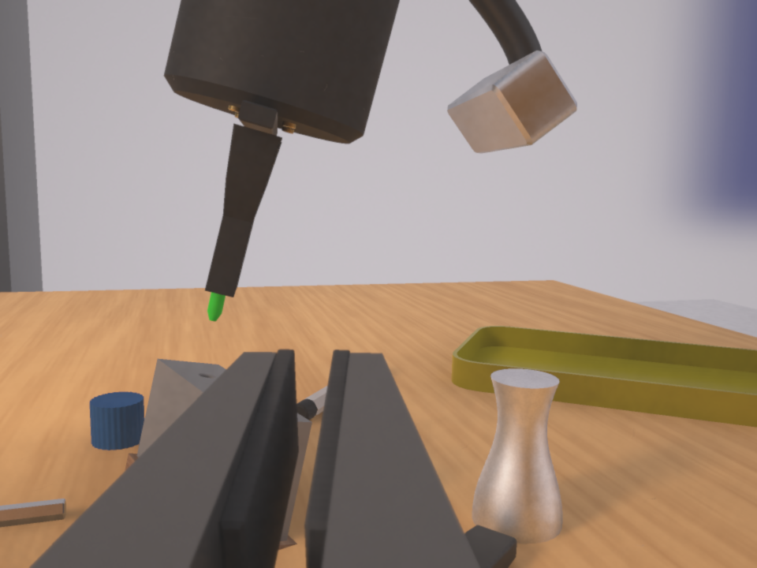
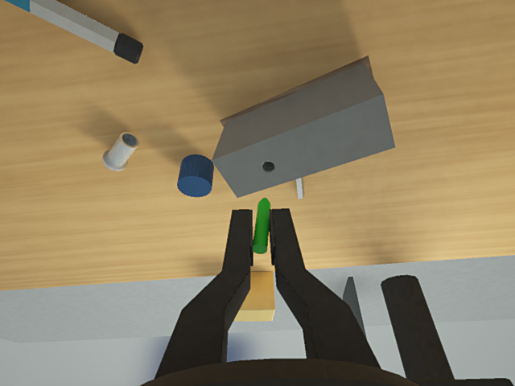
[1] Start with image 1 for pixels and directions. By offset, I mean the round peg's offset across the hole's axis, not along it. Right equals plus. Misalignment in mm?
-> -2.4 mm
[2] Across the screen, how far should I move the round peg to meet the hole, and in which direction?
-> 2.4 mm to the right
